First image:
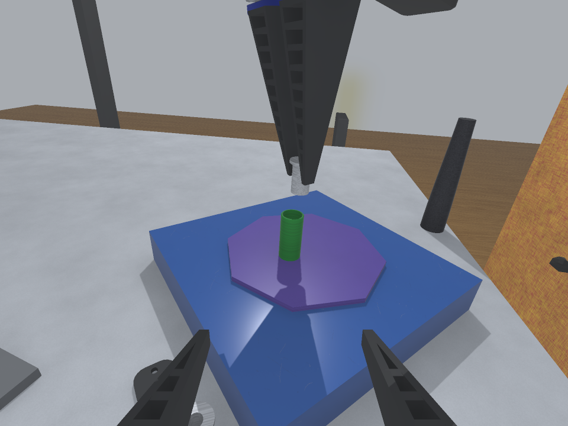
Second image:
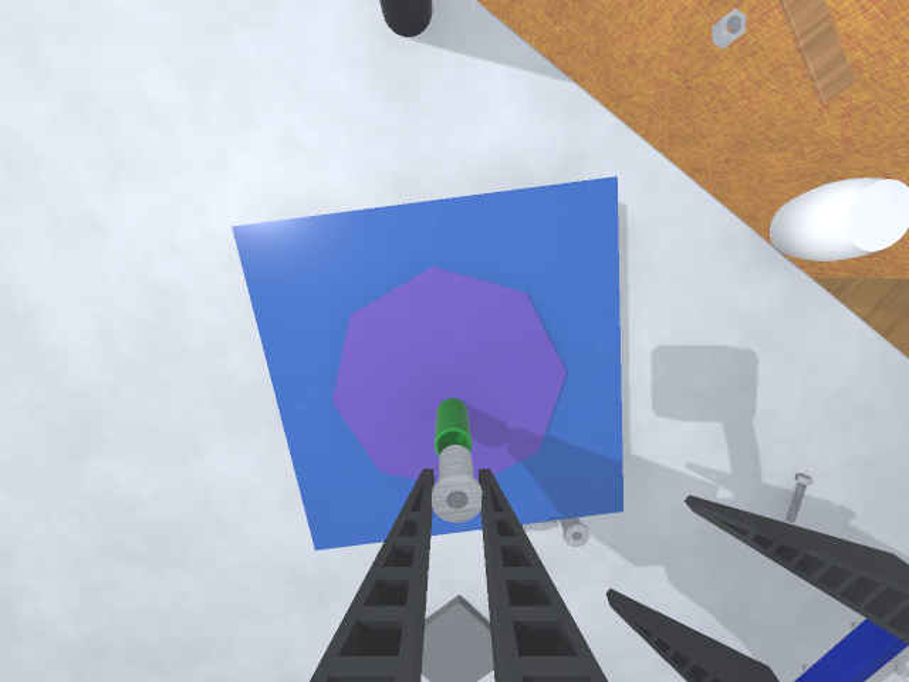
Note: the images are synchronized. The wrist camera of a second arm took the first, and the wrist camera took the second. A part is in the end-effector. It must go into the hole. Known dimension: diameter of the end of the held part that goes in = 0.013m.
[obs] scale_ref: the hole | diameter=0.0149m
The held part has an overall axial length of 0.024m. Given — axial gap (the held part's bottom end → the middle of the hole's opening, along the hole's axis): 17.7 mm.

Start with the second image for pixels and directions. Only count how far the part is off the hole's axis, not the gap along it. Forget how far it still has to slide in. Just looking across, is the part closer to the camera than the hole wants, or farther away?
closer
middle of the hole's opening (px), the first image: [292, 214]
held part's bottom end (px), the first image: [299, 191]
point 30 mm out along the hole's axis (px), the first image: [295, 176]
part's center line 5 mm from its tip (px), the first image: [300, 185]
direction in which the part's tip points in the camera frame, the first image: [-0.06, 0.89, 0.46]
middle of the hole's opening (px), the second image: [453, 446]
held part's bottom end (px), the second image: [455, 459]
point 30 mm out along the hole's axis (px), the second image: [455, 488]
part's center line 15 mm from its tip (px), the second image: [456, 483]
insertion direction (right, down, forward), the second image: [-0.02, -0.21, 0.98]
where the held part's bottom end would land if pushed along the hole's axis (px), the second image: [454, 437]
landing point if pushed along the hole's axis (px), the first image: [297, 213]

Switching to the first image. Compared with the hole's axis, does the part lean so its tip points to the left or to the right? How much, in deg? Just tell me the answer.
0 degrees
